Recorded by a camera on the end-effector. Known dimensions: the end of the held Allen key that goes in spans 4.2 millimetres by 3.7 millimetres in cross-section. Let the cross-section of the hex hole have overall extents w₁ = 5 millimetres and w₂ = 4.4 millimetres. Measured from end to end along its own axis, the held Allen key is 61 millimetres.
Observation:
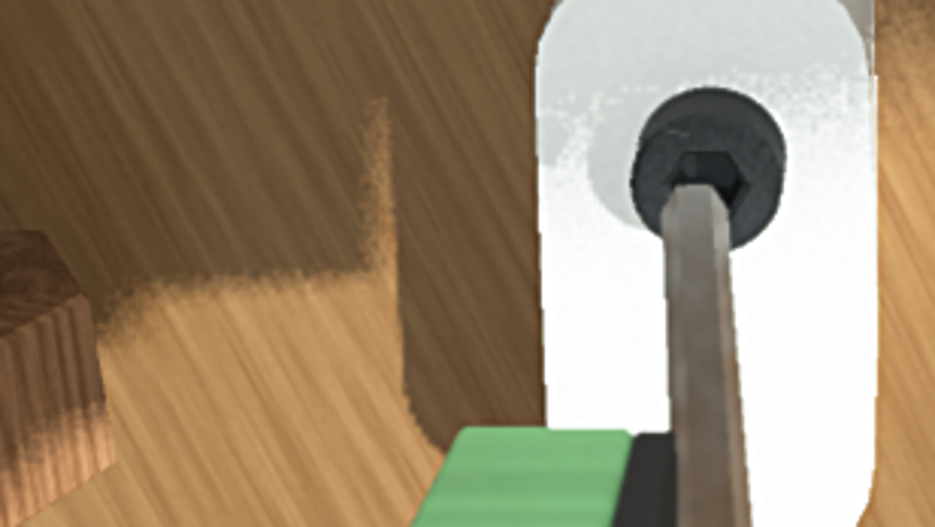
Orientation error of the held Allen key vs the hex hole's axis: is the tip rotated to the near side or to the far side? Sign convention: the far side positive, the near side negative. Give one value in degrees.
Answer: +1.4
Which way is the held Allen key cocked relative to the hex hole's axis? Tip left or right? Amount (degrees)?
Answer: left, 6.0°
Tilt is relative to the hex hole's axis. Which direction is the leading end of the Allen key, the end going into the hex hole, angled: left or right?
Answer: left
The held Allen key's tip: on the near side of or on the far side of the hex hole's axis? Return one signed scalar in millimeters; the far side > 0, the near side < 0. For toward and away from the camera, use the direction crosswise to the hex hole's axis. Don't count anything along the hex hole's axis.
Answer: -3.2
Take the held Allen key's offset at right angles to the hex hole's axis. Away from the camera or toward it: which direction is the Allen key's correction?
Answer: Away from the camera.
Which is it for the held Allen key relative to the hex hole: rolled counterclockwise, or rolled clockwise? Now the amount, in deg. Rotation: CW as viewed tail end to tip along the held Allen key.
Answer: 0.0°
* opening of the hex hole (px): [706, 187]
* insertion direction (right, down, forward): [0.00, -0.25, 0.97]
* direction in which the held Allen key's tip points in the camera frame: [-0.11, -0.24, 0.96]
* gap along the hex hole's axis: 10.7 mm
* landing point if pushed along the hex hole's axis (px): [707, 143]
